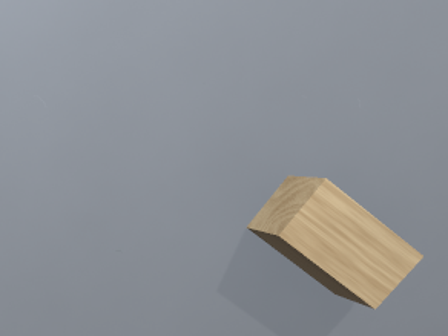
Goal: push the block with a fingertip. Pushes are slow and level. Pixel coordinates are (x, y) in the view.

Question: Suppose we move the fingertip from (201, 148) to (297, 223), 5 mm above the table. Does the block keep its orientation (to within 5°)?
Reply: Yes.
